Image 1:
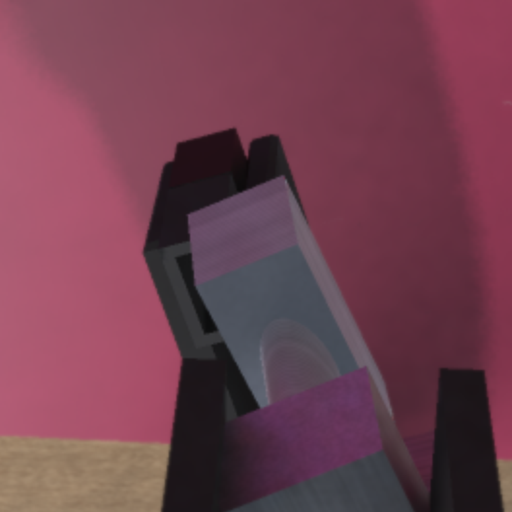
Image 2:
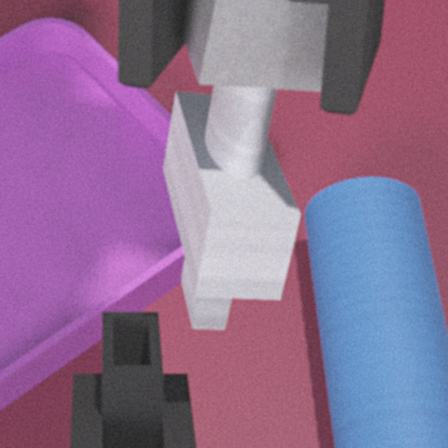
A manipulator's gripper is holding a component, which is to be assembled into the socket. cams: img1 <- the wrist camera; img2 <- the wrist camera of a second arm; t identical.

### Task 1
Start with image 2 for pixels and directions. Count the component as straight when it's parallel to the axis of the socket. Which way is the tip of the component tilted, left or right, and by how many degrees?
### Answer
Left, 6.7 degrees

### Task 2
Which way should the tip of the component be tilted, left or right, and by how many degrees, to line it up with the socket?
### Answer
Right, 6.7 degrees

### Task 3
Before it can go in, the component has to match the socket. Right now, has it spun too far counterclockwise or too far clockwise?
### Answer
counterclockwise

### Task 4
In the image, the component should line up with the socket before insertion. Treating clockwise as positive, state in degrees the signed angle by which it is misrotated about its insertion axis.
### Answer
-5.2°

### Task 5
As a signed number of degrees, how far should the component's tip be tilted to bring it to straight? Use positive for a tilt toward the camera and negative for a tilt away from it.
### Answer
+4.7°

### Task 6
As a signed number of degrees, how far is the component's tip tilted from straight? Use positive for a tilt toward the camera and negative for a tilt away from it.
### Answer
-4.7°

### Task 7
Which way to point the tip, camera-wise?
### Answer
Toward the camera.

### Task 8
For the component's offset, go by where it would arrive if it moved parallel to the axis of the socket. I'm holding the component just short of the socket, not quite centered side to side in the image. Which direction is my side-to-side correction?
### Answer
Leftward.

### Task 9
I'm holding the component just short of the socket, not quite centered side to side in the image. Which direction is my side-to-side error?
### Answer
Rightward.

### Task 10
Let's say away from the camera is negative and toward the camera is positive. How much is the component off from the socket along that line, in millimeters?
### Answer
-5.9 mm

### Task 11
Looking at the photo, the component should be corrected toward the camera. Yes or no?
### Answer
Yes

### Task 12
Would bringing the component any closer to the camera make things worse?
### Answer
No
